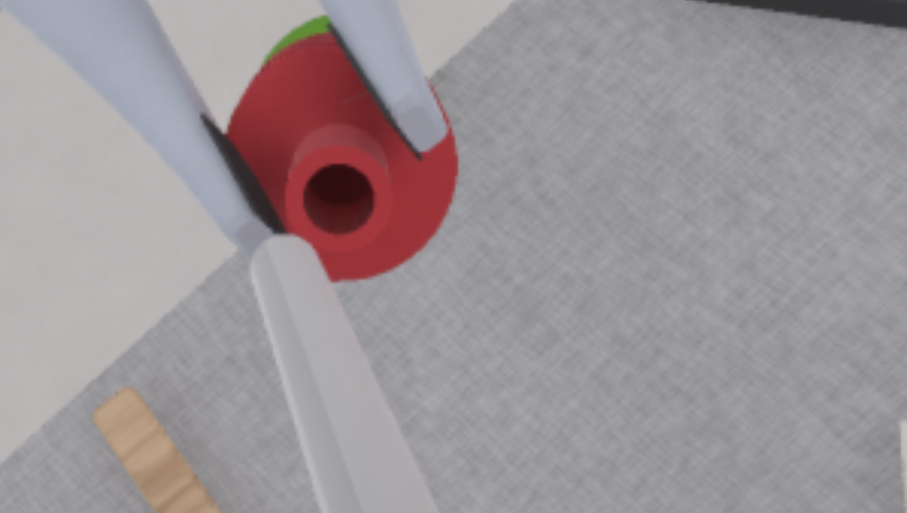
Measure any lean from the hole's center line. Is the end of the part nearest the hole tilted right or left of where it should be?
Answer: left
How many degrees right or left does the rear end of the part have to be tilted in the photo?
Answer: 7° left.
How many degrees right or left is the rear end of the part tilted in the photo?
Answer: 7° right.
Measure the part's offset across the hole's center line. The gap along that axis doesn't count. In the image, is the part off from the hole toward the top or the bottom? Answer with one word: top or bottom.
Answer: bottom
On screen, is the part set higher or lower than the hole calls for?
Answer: lower
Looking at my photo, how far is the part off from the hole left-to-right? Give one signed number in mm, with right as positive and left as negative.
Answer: -7.7 mm
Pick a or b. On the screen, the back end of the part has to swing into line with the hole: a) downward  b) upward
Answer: b
